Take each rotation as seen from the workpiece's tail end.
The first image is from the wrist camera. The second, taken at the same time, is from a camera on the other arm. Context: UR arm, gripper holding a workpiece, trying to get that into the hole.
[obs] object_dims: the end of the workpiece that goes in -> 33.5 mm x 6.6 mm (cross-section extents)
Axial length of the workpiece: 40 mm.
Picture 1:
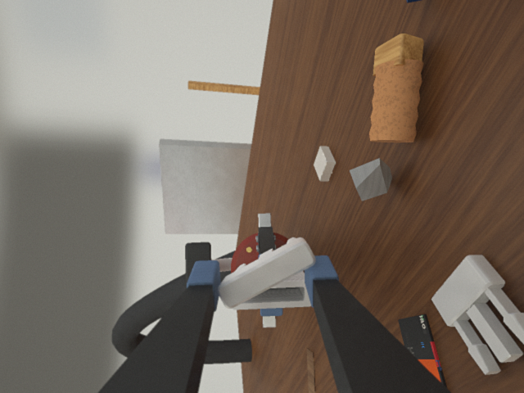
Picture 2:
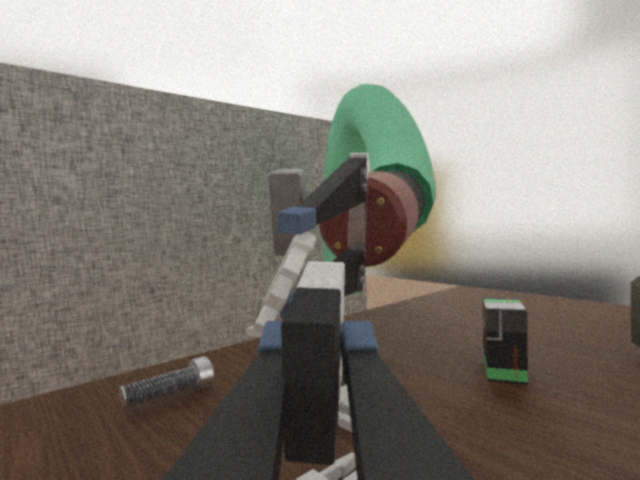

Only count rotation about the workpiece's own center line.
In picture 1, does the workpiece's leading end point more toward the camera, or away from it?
away
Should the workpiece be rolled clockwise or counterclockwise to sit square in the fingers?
clockwise
